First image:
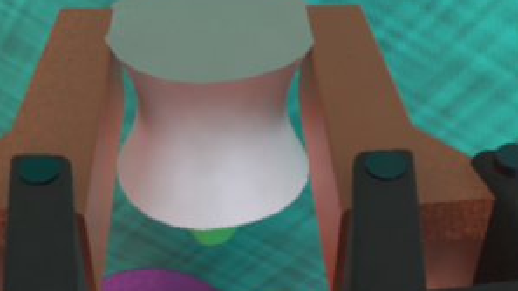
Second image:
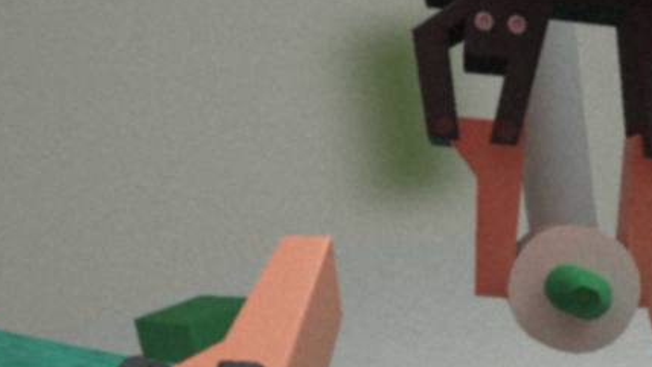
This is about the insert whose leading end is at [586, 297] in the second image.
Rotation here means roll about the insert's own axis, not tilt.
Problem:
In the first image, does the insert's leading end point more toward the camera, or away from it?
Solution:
away
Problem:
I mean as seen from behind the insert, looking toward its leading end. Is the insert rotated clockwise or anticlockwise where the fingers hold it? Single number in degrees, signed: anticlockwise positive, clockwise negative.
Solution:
16.7
